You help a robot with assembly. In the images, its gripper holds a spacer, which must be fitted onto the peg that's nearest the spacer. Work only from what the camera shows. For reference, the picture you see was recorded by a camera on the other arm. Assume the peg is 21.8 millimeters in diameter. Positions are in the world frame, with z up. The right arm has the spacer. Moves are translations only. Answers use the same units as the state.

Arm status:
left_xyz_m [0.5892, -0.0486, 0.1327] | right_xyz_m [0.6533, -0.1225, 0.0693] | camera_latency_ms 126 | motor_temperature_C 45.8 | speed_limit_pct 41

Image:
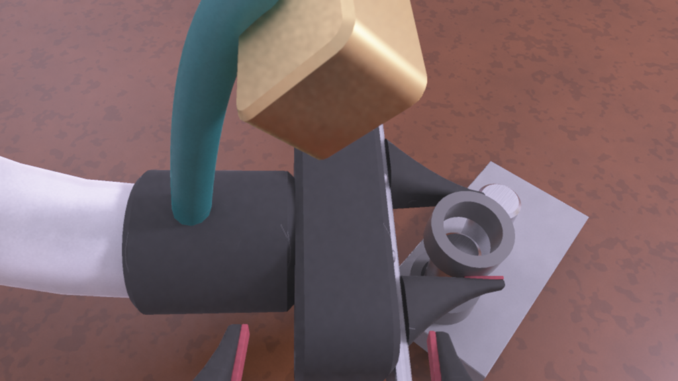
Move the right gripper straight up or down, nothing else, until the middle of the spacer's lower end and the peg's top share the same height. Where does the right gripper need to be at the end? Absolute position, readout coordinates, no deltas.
[0.6533, -0.1225, 0.0650]

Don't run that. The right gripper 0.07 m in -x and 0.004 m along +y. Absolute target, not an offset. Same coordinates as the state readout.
[0.5833, -0.1185, 0.0693]

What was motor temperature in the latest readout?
45.8 C
